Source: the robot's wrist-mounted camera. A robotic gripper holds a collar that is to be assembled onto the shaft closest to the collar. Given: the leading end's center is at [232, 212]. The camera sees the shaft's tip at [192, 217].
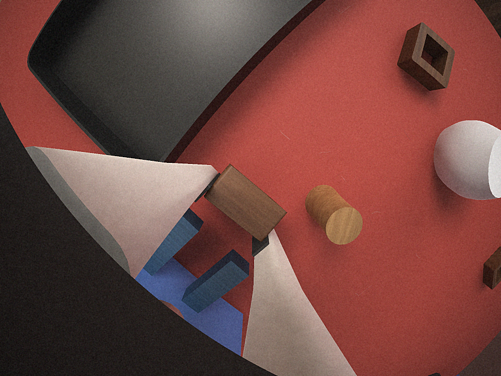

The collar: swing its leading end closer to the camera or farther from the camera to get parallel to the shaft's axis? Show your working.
If it were straight, the collar would be seen about 73° from end-on
It's seen about 81° from end-on
Its tail end leans 81 - 73 = 8° farther from the camera, so its leading end points closer to the camera
=> farther
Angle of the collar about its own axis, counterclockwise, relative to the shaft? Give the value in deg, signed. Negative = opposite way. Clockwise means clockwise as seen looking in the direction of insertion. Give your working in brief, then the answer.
Across its leading end, its midline runs from [206, 191] to [257, 232]
Matched to the shaft, that would run from [206, 191] to [257, 232]
So it's rolled about 0°
=> 0
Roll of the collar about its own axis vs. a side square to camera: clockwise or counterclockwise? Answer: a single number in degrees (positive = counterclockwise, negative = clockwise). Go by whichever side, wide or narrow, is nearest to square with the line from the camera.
9
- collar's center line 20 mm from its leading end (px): [254, 186]
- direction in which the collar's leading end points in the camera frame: [-0.64, 0.76, 0.03]
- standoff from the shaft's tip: 20.4 mm
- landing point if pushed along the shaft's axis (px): [209, 234]
